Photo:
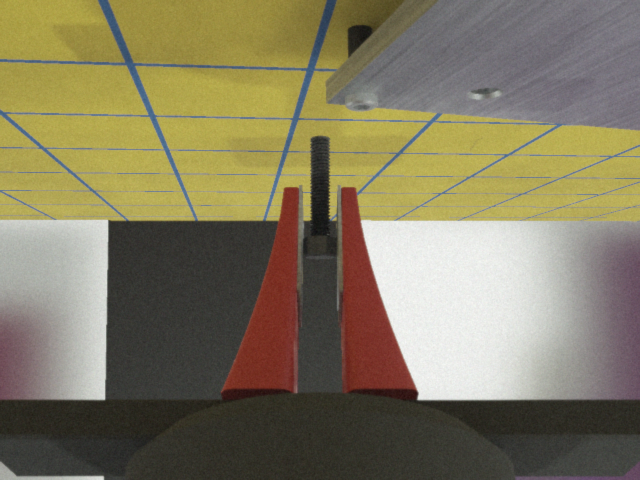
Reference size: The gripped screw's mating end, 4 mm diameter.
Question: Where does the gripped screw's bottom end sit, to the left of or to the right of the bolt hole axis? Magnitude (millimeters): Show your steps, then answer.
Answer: Tip at (320, 138), bolt hole at (484, 93)
Gap along the axis ≈ 8.2 mm
Pushed straight in, it lands at (319, 97)
Its miss has a component of 165.4 px left
Scale that way ≈ 5.14 px/mm
Offset = 165.4 / 5.14 = 32.2 mm
Answer: Left, 32.2 mm
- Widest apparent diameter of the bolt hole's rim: 29 px
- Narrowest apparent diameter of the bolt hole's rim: 8 px
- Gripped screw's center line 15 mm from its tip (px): (320, 213)
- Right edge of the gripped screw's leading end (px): (330, 137)
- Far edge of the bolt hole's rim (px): (483, 98)
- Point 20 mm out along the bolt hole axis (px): (489, 194)
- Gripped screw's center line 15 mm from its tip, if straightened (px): (321, 214)
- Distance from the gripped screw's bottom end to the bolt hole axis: 32.3 mm
